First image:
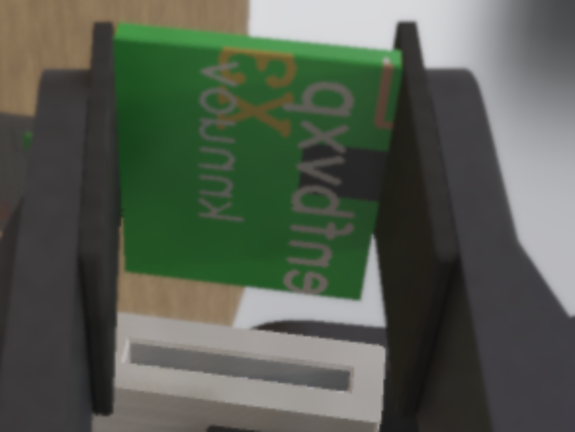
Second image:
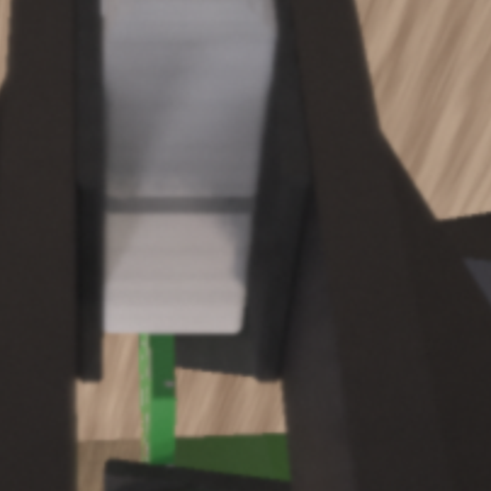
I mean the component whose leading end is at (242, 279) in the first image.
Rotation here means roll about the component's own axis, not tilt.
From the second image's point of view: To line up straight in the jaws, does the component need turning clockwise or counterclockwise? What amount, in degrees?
8.8° clockwise
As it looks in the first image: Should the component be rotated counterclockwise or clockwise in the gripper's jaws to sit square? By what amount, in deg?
8.8° counterclockwise
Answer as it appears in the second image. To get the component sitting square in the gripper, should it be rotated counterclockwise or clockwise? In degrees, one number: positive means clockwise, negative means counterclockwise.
8.8
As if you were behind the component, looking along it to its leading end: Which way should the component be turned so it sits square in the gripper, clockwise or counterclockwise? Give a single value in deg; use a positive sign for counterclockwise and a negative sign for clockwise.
8.8
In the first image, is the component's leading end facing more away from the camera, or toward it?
away
